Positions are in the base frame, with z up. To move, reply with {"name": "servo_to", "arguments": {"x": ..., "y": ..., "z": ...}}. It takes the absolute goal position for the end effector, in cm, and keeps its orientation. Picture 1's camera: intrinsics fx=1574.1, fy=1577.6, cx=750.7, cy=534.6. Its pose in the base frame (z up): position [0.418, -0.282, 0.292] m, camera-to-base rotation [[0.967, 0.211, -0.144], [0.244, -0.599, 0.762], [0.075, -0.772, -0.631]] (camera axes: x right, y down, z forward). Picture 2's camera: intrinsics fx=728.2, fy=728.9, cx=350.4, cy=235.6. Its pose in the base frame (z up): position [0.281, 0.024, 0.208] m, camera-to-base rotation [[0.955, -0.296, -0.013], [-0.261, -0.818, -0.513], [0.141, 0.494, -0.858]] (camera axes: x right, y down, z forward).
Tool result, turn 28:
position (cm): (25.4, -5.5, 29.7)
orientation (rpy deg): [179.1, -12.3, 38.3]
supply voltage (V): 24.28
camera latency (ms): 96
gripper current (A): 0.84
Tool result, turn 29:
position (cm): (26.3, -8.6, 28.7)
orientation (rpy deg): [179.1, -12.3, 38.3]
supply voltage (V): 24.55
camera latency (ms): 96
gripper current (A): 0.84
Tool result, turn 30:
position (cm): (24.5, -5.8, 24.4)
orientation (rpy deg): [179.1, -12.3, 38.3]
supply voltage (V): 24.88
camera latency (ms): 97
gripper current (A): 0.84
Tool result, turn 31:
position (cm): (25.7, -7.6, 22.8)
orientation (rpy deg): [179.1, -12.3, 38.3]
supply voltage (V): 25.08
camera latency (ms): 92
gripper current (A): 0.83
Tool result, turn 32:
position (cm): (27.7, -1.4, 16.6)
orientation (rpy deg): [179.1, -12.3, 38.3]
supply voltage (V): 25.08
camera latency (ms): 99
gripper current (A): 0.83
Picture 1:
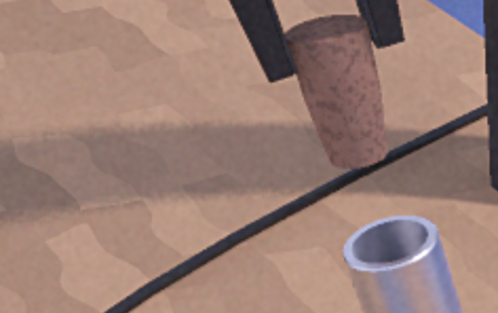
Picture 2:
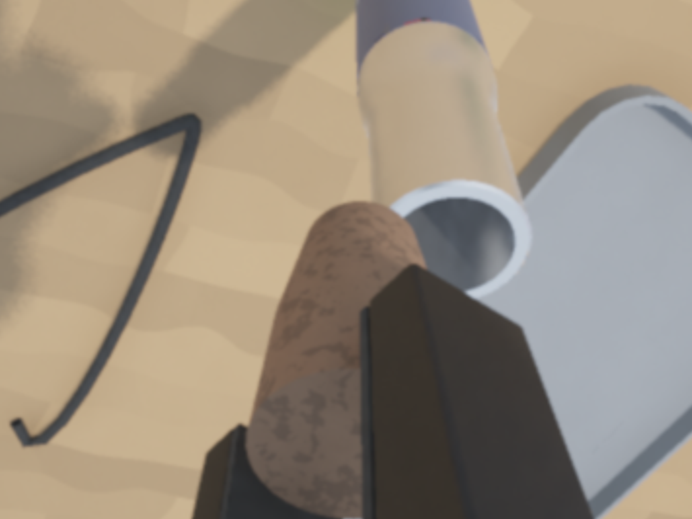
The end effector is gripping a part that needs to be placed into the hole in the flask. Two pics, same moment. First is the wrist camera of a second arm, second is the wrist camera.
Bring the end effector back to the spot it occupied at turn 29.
{"name": "servo_to", "arguments": {"x": 26.3, "y": -8.6, "z": 28.7}}

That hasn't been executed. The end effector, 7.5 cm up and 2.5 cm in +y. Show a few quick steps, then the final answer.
Now at (27.7, -1.4, 16.6)
Move by (0.0, 2.5, 7.5)
x: 27.7 + 0.0 = 27.7
y: -1.4 + 2.5 = 1.1
z: 16.6 + 7.5 = 24.1
Final answer: {"name": "servo_to", "arguments": {"x": 27.7, "y": 1.1, "z": 24.1}}
